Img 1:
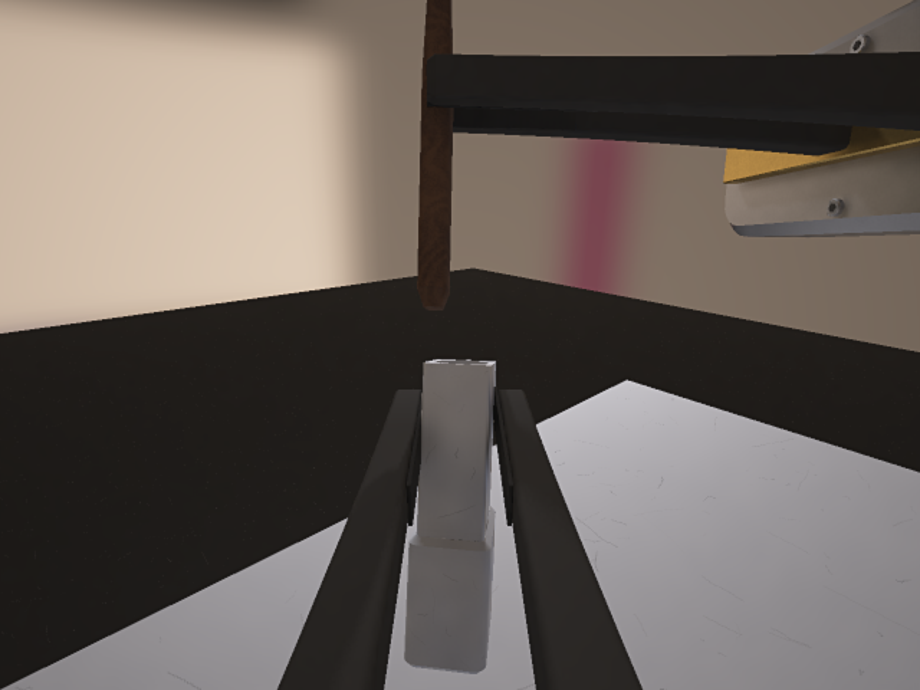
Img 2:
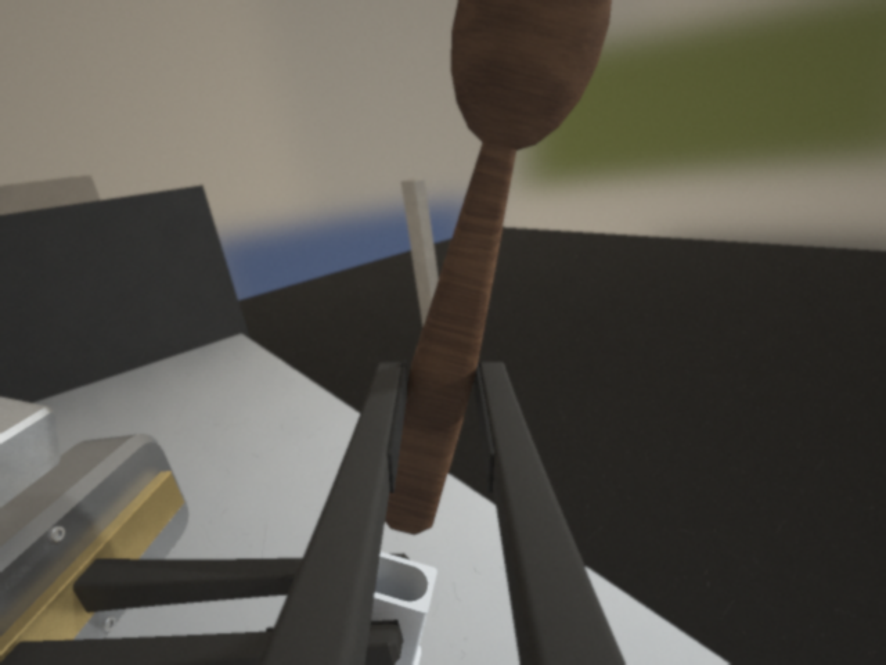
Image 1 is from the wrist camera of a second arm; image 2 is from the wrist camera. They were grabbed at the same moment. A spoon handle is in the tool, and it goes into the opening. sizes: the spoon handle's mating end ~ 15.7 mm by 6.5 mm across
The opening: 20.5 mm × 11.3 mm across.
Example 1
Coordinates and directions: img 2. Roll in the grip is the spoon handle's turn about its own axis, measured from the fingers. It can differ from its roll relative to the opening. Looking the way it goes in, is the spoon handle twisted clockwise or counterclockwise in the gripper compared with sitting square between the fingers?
It's twisted clockwise in the gripper.
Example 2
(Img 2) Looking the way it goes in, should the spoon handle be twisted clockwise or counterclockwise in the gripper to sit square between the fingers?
It should be twisted counterclockwise in the gripper.
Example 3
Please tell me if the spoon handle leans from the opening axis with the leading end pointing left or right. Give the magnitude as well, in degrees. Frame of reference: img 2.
left, 2 degrees
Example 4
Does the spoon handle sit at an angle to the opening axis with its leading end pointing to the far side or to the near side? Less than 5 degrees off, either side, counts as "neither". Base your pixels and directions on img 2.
neither
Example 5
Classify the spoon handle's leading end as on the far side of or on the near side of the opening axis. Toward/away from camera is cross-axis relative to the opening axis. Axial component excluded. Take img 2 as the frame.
far side
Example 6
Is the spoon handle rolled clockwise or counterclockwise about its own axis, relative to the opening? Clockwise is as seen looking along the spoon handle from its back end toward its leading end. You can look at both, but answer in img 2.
counterclockwise
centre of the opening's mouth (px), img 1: [462, 362]
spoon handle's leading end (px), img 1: [433, 308]
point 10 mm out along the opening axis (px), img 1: [464, 318]
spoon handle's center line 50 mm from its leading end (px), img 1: [438, 93]
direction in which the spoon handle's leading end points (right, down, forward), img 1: [-0.02, 1.00, -0.03]
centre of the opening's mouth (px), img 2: [392, 577]
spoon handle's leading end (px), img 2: [404, 527]
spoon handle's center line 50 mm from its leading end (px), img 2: [441, 375]
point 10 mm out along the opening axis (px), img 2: [397, 552]
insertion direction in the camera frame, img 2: [-0.18, 0.89, 0.41]
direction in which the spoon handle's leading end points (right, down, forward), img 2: [-0.22, 0.90, 0.39]
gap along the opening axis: 11.9 mm
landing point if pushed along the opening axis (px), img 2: [397, 556]
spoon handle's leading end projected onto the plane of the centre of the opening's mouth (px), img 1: [431, 360]
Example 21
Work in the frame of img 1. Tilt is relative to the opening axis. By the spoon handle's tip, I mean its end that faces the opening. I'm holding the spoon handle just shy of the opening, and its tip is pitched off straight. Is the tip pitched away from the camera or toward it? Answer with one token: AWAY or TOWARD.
TOWARD
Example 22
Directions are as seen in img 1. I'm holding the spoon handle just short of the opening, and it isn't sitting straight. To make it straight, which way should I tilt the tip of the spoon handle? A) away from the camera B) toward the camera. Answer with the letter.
A
